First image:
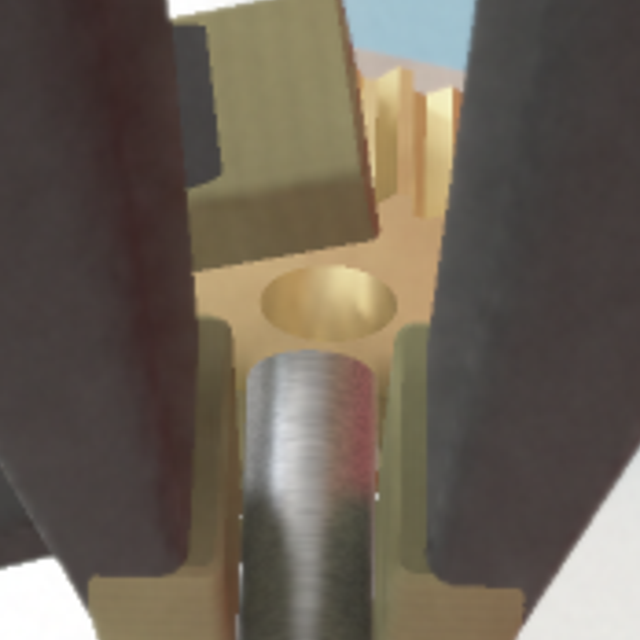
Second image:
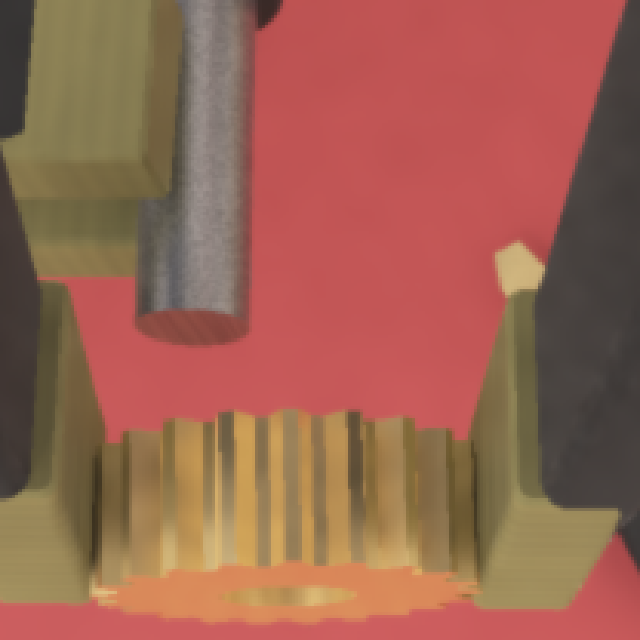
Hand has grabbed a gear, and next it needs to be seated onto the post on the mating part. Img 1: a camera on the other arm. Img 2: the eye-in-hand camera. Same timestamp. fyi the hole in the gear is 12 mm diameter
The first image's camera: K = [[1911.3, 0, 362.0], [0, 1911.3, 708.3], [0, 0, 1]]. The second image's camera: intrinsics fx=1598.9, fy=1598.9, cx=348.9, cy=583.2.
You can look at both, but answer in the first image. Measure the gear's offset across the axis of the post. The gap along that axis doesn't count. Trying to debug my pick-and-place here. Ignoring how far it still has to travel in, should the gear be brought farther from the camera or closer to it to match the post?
Closer

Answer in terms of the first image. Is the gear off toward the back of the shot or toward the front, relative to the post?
Toward the back

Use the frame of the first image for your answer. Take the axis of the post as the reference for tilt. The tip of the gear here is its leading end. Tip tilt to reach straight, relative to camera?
1.9° away from the camera.

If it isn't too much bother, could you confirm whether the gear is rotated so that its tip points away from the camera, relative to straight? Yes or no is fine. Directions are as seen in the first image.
No

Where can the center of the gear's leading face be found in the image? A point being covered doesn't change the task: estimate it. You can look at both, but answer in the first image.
[328, 305]

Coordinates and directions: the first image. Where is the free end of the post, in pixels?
[312, 382]

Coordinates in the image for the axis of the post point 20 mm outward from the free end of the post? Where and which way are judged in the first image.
[317, 170]

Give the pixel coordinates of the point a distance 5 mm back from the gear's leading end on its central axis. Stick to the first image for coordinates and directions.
[329, 256]

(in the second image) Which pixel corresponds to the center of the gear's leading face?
[285, 460]

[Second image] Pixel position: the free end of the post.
[192, 327]

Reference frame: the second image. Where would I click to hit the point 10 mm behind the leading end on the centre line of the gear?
[287, 571]

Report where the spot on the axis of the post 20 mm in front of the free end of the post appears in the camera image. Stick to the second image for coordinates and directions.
[186, 545]

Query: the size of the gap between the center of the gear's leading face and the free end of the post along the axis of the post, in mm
12.2 mm

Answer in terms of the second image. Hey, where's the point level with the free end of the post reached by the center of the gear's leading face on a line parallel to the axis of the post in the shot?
[287, 329]

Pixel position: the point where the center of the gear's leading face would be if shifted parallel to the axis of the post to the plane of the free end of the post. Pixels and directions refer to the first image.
[325, 431]
